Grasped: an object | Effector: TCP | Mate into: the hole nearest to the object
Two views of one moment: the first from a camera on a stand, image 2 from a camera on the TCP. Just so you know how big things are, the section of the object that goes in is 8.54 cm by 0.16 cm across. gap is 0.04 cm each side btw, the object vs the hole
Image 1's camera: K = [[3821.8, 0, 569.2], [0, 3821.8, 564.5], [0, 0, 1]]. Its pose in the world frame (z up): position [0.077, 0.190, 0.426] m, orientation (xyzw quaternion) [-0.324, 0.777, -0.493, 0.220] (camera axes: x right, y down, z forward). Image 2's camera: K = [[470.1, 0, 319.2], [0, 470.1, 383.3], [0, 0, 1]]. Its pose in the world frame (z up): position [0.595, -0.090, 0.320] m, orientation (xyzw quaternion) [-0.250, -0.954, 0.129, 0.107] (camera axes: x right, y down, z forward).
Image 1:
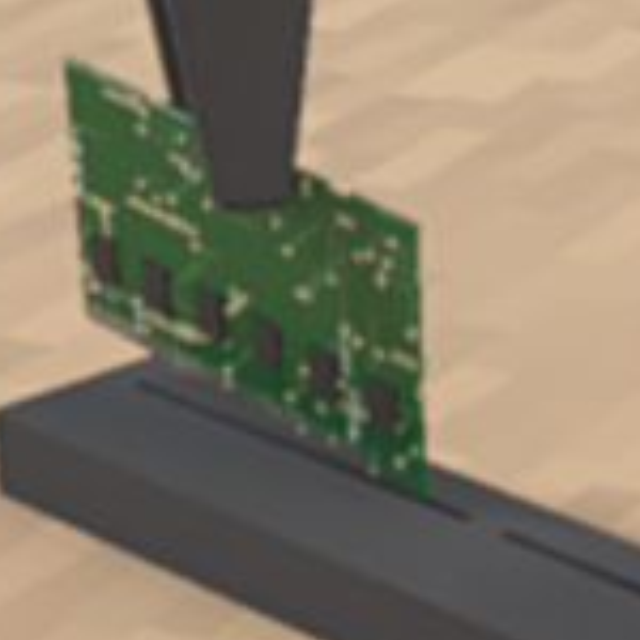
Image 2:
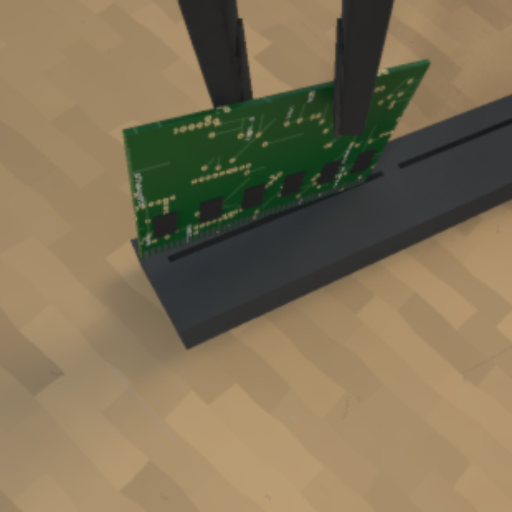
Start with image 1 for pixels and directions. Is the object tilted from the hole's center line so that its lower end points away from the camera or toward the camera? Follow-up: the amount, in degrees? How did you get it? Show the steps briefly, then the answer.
Lower end at (249, 403)
30 mm back along its center line: (240, 243)
If it were straight, that would be at (239, 233)
The difference has a component of 8.7 px toward the camera
At about 2.06 px/mm, that's 8.7 / 2.06 = 4.2 mm
Its top leans asin(4.2 / 30) = 8° that way, so its lower end points away from the camera
=> Away, 8°
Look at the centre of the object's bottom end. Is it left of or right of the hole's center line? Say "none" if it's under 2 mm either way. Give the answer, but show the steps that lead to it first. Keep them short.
Lower end at (249, 403), hole at (294, 447)
Gap along the axis ≈ 6.0 mm
Pushed straight in, it lands at (251, 436)
Its miss has a component of 41.6 px left
Scale that way ≈ 6.02 px/mm
Offset = 41.6 / 6.02 = 6.9 mm
=> Left
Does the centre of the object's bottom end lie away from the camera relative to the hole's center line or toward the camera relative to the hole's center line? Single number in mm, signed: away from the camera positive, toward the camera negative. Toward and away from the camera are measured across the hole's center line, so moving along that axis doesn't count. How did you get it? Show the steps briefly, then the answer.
Image 1: lower end at (249, 403), hole at (294, 447)
Image 2: lower end at (263, 215), hole at (283, 213)
Let g be the gap along the axis, d the offset away from image 1's camera, and s the offset to the right in image 1
s ≈ -6.9 mm
In image 1 it looks 7.7 mm out along the axis: 0.92 g + 0.39 d = 7.7
In image 2 it looks -6.3 mm across the axis (right is positive): -1.0 d + 0.07 s = -6.3
Solving: g = 5.9 mm, d = 5.8 mm
=> 5.8
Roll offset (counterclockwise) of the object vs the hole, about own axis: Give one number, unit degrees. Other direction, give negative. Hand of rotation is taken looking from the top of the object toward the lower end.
1
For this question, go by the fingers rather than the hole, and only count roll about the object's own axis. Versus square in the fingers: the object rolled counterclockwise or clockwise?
Counterclockwise
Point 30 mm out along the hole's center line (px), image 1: (284, 277)
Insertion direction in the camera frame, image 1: [0.02, 0.91, 0.42]
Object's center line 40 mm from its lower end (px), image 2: (290, 121)
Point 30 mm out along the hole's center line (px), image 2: (290, 147)
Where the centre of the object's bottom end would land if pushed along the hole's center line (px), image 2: (263, 226)
